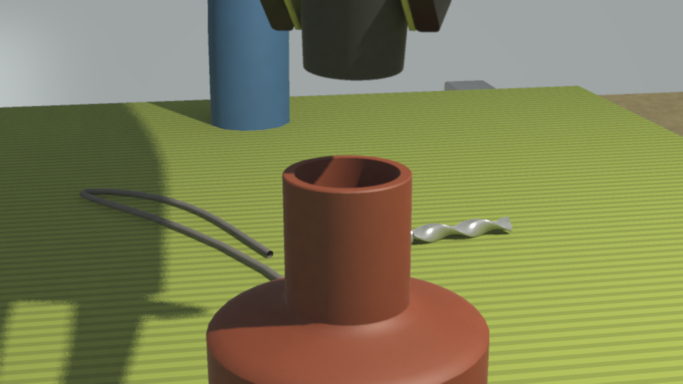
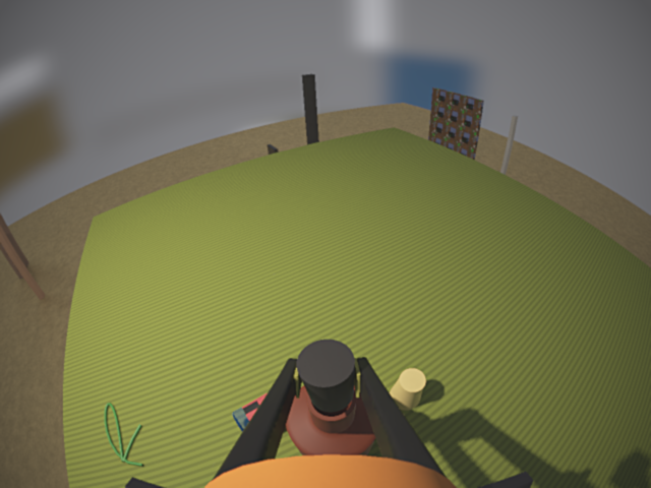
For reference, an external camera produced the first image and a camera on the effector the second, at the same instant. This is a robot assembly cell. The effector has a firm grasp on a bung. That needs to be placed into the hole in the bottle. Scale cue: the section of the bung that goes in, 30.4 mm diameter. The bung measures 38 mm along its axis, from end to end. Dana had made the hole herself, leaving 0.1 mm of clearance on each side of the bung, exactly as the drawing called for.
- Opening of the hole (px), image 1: [347, 172]
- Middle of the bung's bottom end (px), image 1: [353, 66]
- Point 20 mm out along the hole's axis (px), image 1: [347, 103]
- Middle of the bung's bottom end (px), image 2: [331, 392]
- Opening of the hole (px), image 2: [331, 398]
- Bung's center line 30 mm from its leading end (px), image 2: [326, 369]
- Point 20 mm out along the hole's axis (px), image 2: [330, 387]
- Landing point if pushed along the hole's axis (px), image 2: [332, 407]
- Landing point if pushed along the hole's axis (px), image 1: [353, 165]

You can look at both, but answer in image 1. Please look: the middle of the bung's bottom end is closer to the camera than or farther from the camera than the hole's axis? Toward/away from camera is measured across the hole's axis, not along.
Farther

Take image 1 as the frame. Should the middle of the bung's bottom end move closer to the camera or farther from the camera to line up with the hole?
Closer

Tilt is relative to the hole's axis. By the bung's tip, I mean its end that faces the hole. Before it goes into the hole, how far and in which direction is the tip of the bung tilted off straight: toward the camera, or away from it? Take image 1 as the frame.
5° away from the camera

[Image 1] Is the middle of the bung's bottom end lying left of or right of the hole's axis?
Right

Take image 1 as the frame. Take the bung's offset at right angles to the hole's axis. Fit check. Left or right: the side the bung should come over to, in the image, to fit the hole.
Left

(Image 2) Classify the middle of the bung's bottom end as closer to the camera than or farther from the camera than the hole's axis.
Closer

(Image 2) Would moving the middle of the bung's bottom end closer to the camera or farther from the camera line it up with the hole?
Farther

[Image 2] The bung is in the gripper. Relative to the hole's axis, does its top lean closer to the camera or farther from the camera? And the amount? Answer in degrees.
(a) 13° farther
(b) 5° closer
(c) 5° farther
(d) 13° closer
c

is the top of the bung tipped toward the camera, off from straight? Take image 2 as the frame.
no
